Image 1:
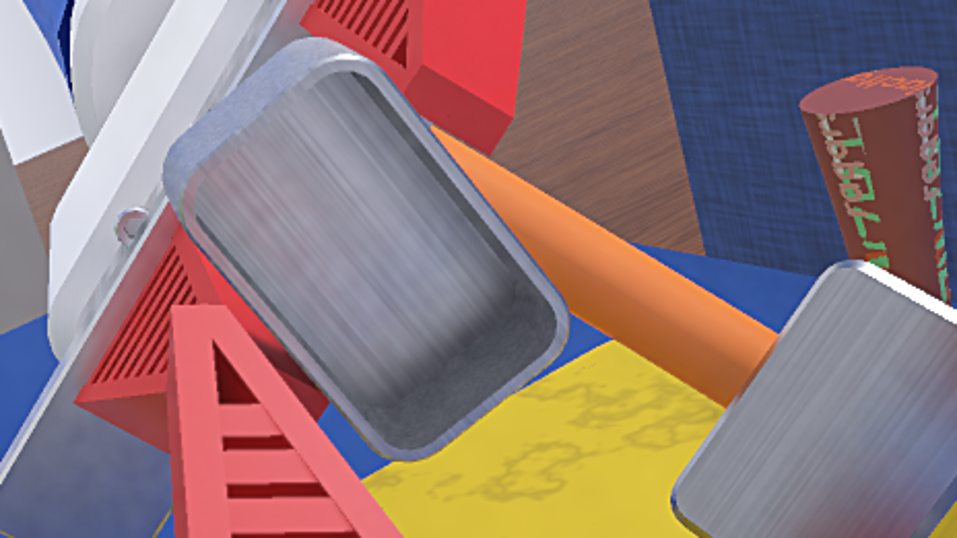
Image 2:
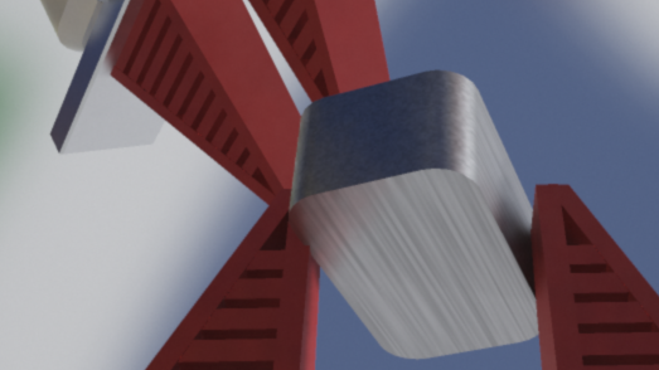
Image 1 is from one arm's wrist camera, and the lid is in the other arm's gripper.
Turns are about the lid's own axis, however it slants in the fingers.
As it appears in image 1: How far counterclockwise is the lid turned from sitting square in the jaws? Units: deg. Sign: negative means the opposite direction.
-20
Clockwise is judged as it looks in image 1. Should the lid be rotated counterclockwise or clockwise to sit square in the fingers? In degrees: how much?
20 degrees counterclockwise
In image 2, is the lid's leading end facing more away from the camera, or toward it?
Away
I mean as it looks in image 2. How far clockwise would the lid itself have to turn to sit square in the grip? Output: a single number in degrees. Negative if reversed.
20
